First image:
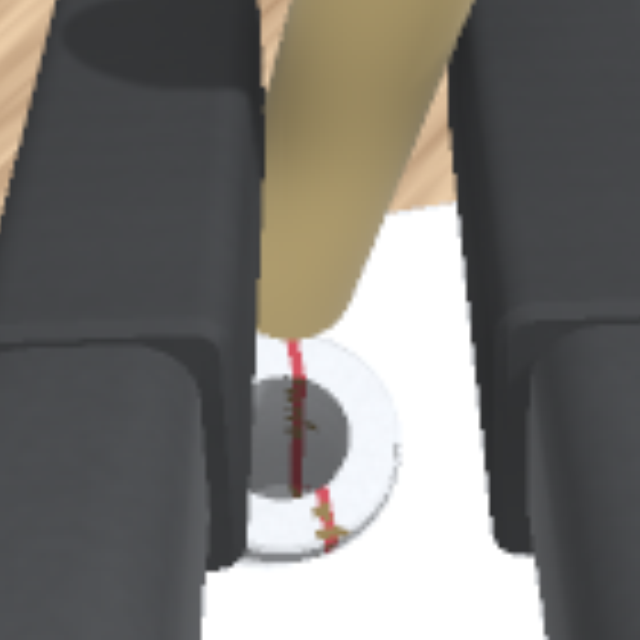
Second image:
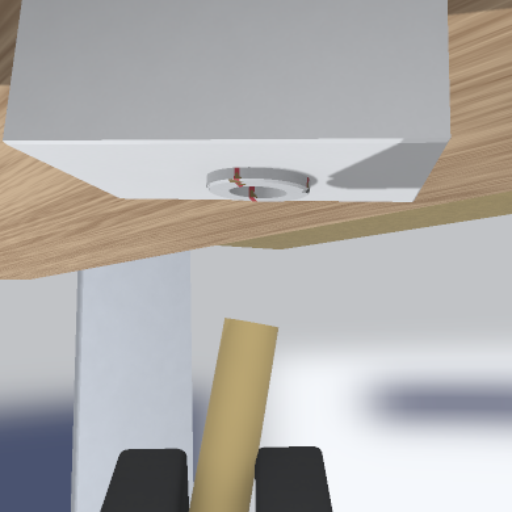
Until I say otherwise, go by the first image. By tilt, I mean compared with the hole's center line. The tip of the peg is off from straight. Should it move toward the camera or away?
toward

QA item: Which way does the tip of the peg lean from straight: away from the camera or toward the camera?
The tip leans 3° away from the camera.

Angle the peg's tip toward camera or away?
toward

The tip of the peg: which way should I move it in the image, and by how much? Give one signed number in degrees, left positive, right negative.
-8°

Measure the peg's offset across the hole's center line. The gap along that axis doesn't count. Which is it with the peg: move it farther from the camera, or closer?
Move it closer to the camera, 2.1 mm.

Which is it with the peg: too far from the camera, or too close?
Too far from the camera, 2.1 mm.
